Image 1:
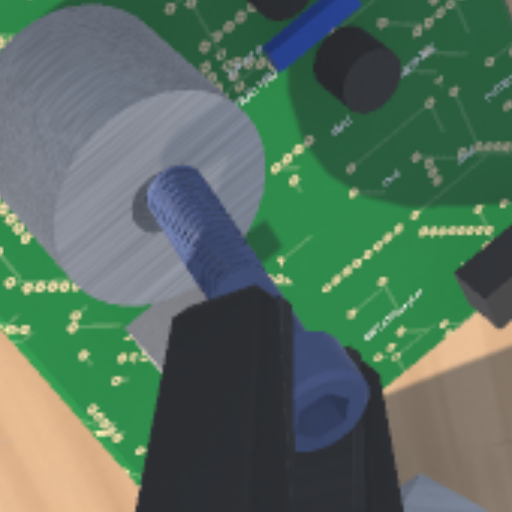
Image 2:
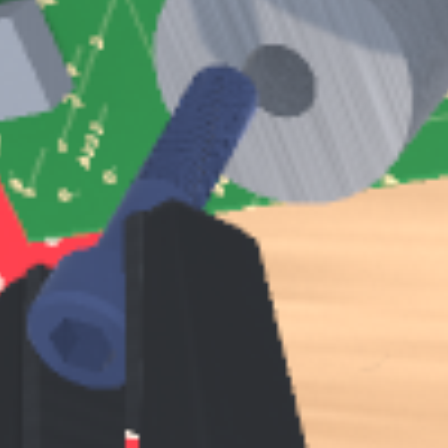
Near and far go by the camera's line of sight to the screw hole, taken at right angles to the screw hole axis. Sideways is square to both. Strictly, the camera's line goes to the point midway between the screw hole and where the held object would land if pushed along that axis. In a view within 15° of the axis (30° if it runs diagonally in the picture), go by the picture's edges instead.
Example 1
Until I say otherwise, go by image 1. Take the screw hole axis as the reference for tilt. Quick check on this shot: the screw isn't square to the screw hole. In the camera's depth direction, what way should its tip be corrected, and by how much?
Away from the camera, 2.5°
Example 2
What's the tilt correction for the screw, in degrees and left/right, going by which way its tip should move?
8.4° left
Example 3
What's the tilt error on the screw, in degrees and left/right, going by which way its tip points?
8.4° right
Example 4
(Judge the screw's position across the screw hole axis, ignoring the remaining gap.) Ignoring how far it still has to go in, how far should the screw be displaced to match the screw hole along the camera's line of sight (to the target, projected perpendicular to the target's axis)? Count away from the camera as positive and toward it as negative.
+2 mm
